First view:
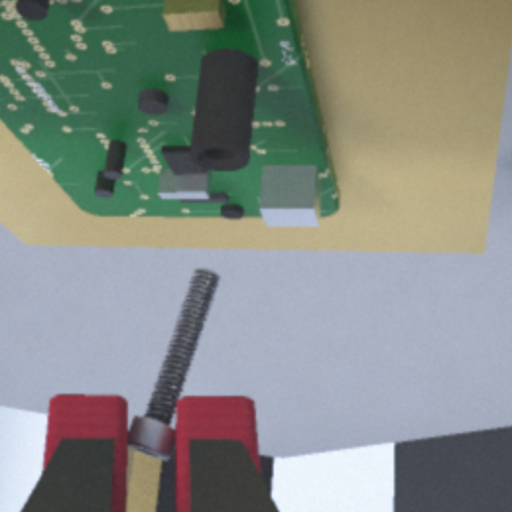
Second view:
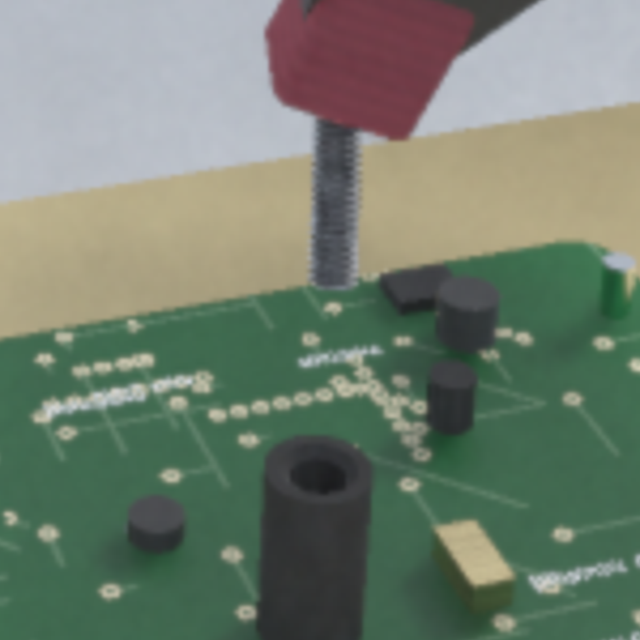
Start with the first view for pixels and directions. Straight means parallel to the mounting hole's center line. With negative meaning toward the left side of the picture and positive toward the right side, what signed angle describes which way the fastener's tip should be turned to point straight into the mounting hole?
-12°

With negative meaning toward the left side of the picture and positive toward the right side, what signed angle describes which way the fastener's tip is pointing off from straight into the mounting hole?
+12°

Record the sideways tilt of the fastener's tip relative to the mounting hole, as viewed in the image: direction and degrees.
Right, 12°
